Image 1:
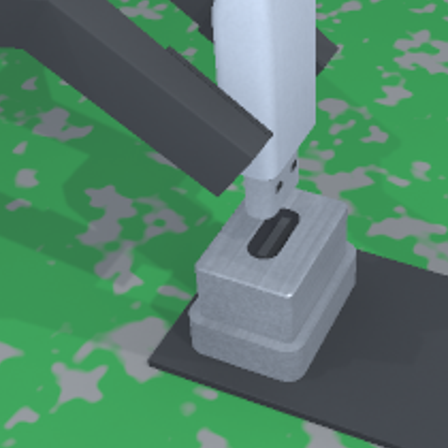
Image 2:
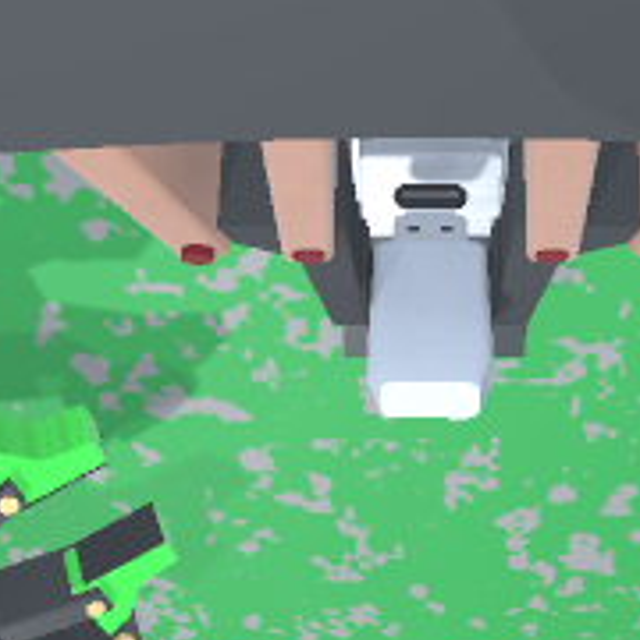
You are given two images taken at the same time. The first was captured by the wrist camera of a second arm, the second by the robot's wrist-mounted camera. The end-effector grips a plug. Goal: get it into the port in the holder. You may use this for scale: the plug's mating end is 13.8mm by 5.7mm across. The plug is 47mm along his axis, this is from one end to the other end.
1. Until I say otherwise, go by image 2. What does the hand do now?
It's lined up and straight, so push it straight in.

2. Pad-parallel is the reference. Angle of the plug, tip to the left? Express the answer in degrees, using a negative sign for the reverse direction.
0
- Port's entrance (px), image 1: [273, 233]
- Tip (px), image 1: [272, 195]
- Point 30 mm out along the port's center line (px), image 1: [269, 99]
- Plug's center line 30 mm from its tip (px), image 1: [267, 52]
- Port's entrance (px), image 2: [430, 196]
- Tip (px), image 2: [430, 224]
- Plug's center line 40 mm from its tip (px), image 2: [430, 370]
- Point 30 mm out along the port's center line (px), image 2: [430, 294]
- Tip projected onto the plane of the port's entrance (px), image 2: [430, 196]
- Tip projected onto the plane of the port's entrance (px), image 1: [274, 233]
